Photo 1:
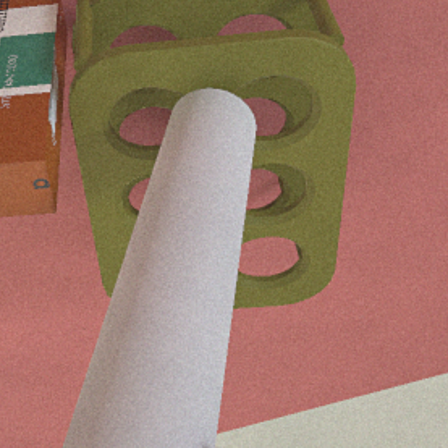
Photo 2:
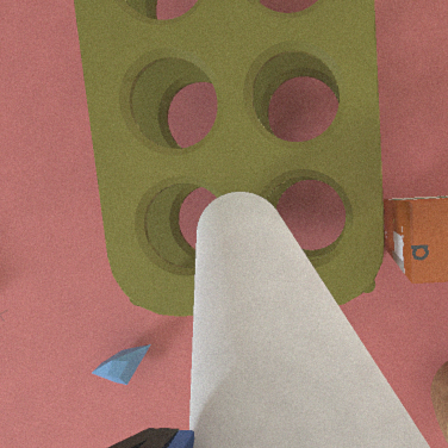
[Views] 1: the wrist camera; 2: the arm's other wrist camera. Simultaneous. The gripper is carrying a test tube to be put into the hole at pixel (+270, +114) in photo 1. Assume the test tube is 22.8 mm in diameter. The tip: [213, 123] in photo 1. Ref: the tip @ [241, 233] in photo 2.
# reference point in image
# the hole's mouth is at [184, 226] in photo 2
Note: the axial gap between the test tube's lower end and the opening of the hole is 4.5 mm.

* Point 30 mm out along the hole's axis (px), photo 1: [294, 196]
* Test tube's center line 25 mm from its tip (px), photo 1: [200, 178]
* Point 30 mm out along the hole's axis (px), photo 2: [144, 234]
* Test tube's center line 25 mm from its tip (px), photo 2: [248, 260]
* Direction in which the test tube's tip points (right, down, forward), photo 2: [-0.25, -0.33, 0.91]
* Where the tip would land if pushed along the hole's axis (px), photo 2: [244, 232]
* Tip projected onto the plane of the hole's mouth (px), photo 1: [211, 112]
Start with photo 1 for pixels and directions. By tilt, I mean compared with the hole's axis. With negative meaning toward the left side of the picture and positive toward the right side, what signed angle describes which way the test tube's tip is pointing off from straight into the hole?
+11°
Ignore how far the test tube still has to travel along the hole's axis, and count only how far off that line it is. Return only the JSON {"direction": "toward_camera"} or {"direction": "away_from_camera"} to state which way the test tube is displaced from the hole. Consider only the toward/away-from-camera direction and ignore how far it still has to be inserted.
{"direction": "toward_camera"}
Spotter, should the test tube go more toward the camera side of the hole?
No
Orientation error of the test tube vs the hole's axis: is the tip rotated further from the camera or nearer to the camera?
Further
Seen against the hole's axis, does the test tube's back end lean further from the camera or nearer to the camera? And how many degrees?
13° nearer
